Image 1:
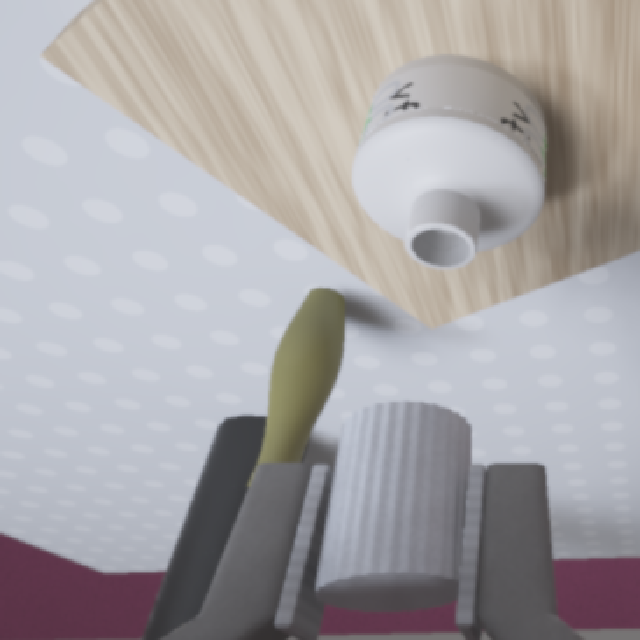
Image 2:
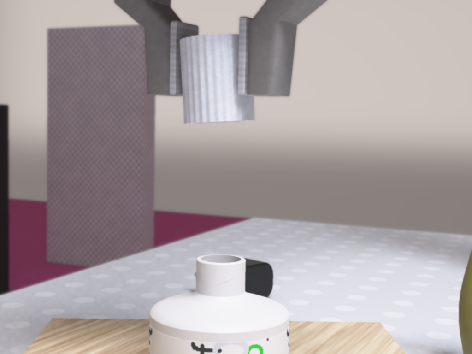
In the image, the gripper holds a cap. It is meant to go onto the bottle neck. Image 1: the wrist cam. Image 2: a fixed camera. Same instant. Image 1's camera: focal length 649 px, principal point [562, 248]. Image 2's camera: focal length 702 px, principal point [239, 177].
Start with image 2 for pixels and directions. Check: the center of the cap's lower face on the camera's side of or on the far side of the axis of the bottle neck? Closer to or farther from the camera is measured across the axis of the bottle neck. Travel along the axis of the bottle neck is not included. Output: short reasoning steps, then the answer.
Image 2: leading end at [219, 122], bottle neck at [221, 258]
Image 1: leading end at [408, 431], bottle neck at [440, 248]
Let g be the gap along the axis, d the offset away from image 2's camera, and s the offset to the right in image 2
s ≈ -1.4 mm
In image 2 it looks 43.3 mm out along the axis: 0.98 g + 0.19 d = 43.3
In image 1 it looks -0.7 mm across the axis (right is positive): 0.71 d - 0.7 s = -0.7
Solving: g = 44.6 mm, d = -2.4 mm
=> Camera's side

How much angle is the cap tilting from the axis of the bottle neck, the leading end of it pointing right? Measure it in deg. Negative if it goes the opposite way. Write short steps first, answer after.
Leading end at [219, 122]
20 mm back along its center line: [216, 58]
If it were straight, that would be at [220, 58]
The difference has a component of 4.5 px left
At about 3.16 px/mm, that's 4.5 / 3.16 = 1.4 mm
Its back end leans asin(1.4 / 20) = 4° that way, so its leading end points right
=> +4

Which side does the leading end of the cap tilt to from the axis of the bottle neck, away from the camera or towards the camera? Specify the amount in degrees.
1° towards
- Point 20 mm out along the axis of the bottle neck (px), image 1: [429, 323]
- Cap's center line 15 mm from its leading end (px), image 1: [400, 517]
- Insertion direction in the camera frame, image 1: [0.00, -0.77, 0.64]
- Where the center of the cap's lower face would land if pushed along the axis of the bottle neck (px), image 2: [216, 260]
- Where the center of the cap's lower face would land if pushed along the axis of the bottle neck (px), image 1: [438, 240]
